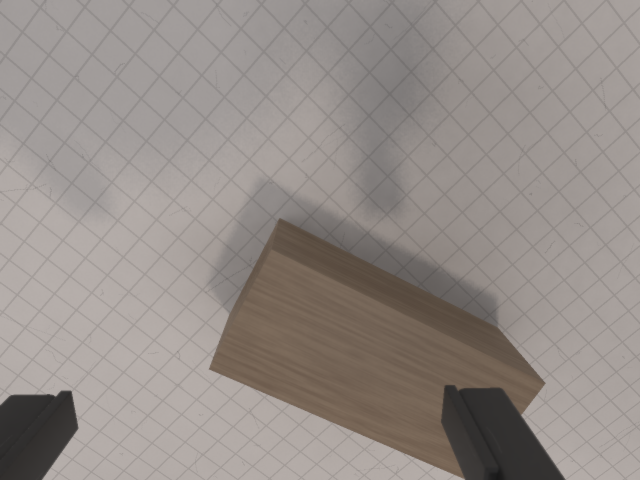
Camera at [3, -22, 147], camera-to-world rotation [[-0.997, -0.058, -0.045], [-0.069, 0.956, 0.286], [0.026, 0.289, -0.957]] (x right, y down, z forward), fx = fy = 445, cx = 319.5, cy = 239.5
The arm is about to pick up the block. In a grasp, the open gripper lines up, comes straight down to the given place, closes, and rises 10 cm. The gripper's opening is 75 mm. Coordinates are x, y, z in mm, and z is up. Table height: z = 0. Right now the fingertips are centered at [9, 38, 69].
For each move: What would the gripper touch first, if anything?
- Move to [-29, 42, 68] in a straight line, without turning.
Nothing
